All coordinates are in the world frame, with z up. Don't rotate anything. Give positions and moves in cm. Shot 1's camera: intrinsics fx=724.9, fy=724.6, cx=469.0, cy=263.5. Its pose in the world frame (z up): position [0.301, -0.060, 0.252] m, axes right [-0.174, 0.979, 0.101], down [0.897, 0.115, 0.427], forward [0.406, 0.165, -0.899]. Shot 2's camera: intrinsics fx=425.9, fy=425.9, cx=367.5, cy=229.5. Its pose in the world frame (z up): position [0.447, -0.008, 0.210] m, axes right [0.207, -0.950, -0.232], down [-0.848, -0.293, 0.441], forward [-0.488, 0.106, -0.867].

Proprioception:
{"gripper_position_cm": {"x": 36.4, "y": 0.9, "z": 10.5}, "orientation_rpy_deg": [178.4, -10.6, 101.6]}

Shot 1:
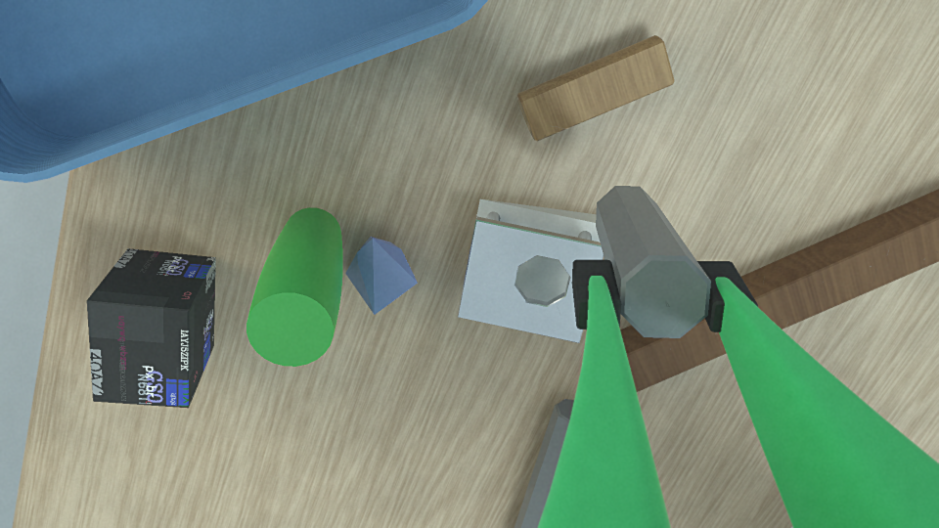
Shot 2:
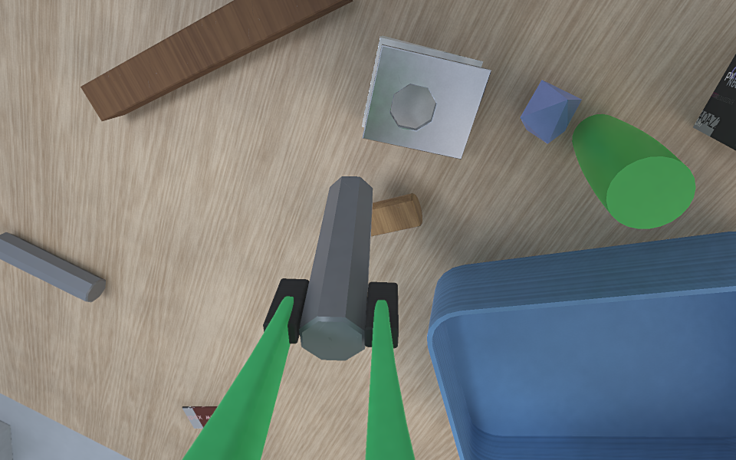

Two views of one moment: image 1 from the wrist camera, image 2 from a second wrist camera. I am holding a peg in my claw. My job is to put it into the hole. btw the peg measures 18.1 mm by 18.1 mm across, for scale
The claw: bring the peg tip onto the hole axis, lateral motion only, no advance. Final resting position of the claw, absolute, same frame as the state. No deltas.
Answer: {"x": 40.0, "y": -0.9, "z": 10.1}
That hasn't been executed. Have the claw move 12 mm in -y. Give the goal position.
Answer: {"x": 36.4, "y": -0.3, "z": 10.5}
